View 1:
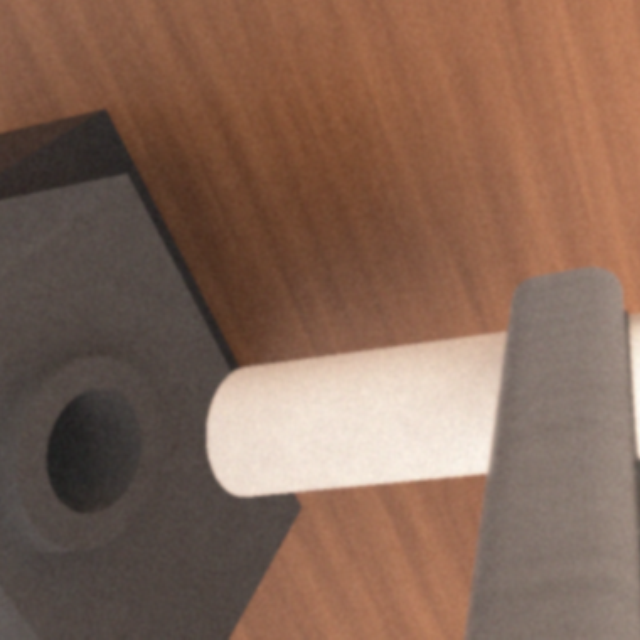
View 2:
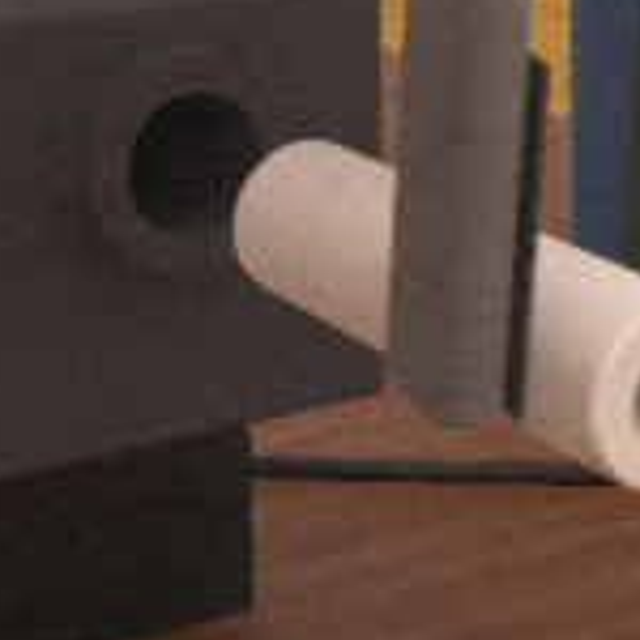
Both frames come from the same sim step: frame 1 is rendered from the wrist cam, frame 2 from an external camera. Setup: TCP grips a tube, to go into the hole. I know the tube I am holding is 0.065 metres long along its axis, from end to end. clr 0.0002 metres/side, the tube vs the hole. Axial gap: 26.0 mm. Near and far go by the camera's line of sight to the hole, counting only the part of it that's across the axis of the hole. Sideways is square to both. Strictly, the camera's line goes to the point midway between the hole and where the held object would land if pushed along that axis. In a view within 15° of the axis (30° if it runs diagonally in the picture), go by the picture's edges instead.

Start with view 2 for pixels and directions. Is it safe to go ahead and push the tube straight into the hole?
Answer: Yes. It's lined up and straight, so push it straight in.
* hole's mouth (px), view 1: (97, 449)
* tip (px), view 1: (248, 430)
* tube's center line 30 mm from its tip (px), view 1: (444, 407)
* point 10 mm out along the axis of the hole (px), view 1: (153, 442)
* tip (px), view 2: (304, 218)
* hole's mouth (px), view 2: (196, 164)
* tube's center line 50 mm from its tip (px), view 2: (571, 348)
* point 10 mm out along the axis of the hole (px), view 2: (235, 183)
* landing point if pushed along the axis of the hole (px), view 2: (196, 165)
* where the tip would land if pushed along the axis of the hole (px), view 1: (97, 448)
